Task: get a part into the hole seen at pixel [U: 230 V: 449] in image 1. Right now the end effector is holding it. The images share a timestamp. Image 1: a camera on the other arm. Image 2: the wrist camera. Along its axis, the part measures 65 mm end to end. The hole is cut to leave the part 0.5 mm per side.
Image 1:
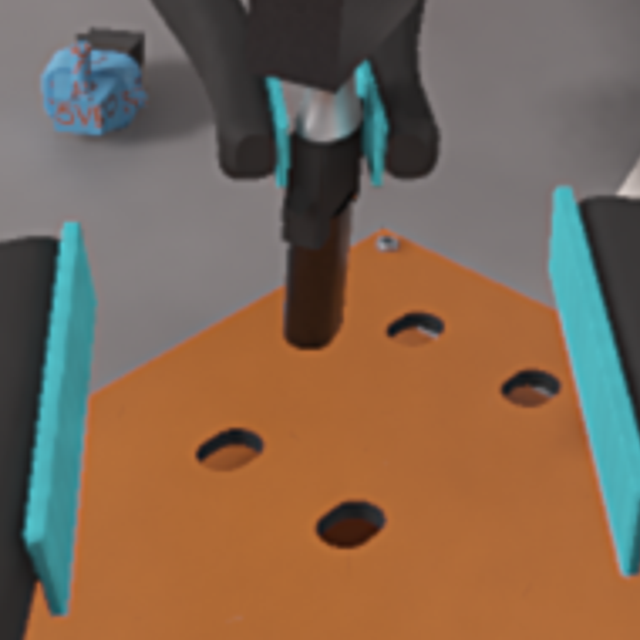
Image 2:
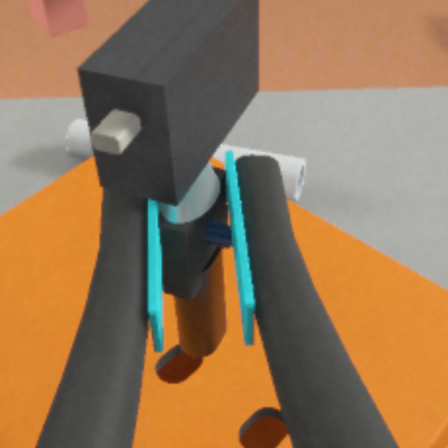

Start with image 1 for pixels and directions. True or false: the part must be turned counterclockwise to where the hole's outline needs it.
False
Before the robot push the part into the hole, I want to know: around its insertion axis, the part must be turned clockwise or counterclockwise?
Clockwise
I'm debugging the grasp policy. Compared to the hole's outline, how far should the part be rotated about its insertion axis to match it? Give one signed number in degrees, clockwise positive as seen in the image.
19°
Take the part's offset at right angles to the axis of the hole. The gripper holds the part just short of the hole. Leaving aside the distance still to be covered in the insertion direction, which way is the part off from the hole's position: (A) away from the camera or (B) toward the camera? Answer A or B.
B
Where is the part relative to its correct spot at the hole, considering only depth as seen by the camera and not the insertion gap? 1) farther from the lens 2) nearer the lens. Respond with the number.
2
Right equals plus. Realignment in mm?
-12 mm
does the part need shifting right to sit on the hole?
no
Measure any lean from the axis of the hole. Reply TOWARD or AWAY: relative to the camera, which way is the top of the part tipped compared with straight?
TOWARD
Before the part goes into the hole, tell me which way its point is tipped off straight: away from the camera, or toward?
Away
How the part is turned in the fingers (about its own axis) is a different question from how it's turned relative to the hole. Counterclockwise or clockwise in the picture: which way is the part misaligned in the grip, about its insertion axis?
clockwise
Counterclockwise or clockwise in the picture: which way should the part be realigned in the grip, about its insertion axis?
counterclockwise
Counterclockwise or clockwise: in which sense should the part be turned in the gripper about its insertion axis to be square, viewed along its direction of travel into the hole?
Counterclockwise
